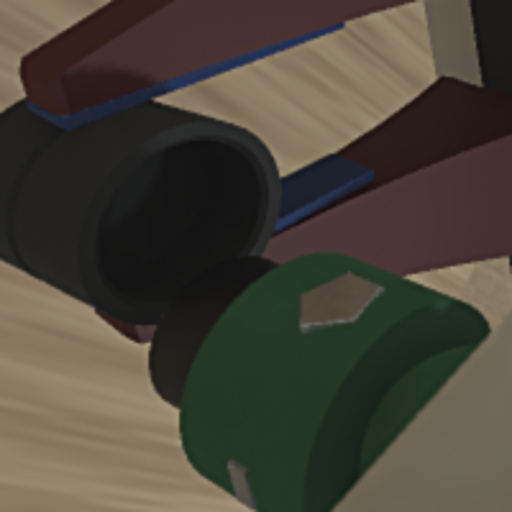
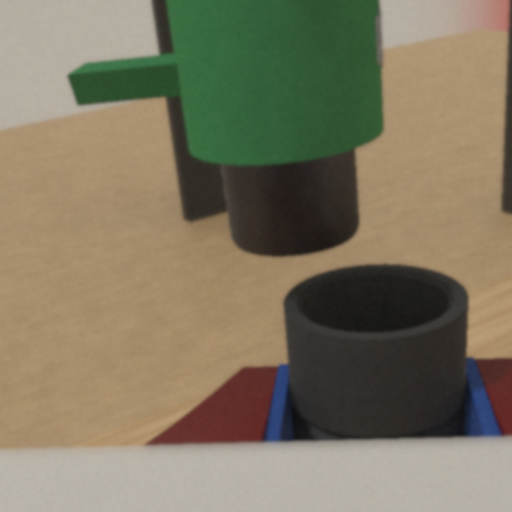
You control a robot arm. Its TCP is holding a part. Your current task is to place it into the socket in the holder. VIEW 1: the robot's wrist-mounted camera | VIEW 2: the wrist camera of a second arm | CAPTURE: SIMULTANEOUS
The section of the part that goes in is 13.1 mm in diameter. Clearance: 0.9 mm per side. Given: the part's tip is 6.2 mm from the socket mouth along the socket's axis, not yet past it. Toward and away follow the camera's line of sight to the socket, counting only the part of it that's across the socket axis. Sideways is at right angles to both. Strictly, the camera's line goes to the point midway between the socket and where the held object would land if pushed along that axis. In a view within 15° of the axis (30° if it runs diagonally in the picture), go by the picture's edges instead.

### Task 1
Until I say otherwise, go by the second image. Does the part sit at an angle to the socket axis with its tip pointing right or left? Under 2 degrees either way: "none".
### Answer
none

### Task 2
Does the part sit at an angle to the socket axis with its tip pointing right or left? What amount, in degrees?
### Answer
right, 2 degrees

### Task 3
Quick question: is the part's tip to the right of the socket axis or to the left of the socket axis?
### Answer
left

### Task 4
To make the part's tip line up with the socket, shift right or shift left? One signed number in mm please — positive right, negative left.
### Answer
7.7

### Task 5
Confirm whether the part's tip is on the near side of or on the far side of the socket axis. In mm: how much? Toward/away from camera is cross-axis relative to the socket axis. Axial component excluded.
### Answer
far side, 2.9 mm

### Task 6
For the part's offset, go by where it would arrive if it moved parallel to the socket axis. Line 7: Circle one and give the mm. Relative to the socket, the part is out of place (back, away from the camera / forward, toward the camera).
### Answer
Back, away from the camera, 2.9 mm

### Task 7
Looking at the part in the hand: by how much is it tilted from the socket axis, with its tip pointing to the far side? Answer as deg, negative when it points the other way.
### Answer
0
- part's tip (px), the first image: (221, 328)
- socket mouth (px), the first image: (189, 221)
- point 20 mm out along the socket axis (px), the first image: (332, 277)
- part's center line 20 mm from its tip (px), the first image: (375, 407)
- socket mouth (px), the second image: (374, 298)
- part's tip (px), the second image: (295, 234)
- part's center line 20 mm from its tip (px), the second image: (274, 22)
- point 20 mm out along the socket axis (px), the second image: (370, 93)
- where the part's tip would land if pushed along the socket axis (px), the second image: (299, 290)
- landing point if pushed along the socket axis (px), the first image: (180, 309)
